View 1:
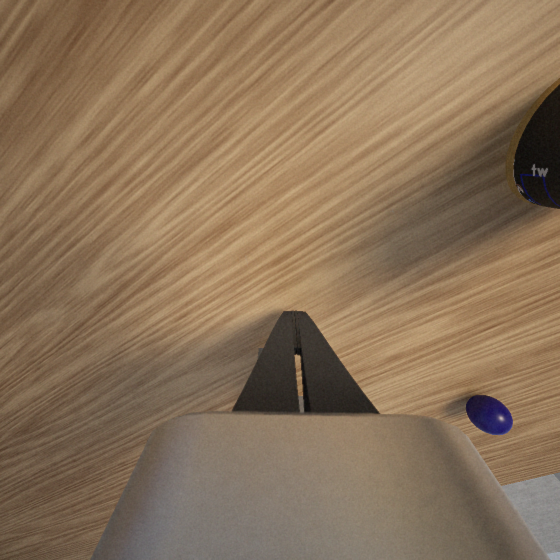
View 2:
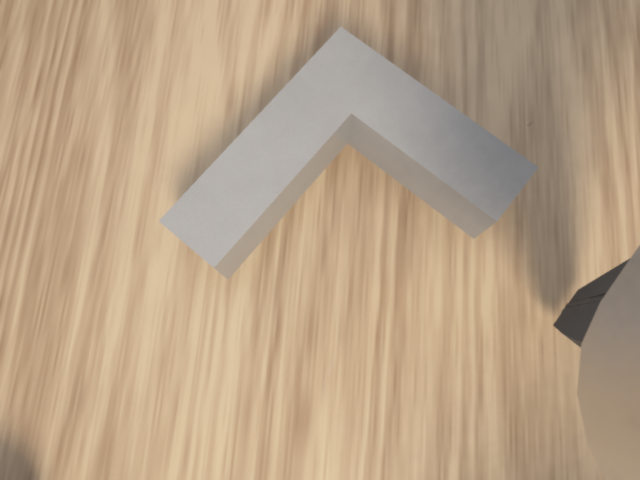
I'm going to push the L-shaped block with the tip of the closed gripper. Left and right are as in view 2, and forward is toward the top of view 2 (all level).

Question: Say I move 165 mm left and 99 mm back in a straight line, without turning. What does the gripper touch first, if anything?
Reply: Nothing
